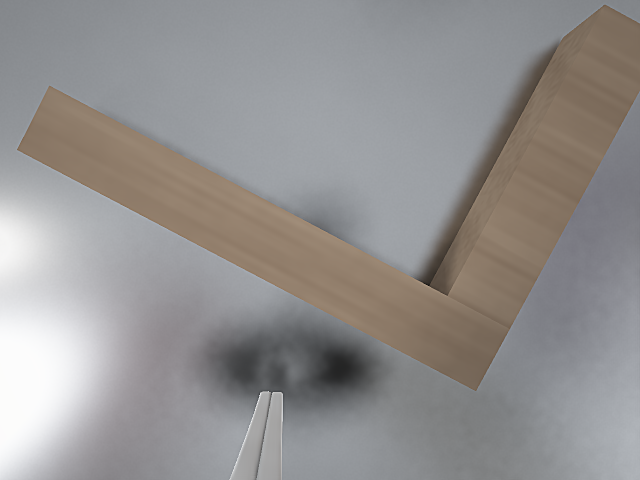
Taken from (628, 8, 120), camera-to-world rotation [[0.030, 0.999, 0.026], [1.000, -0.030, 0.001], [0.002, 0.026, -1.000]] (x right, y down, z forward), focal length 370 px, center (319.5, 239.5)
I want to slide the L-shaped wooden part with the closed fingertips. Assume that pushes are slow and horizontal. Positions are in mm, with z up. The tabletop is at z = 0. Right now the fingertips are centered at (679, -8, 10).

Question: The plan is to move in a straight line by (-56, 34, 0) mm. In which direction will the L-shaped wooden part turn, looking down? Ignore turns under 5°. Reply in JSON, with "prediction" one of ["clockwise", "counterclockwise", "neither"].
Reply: {"prediction": "neither"}
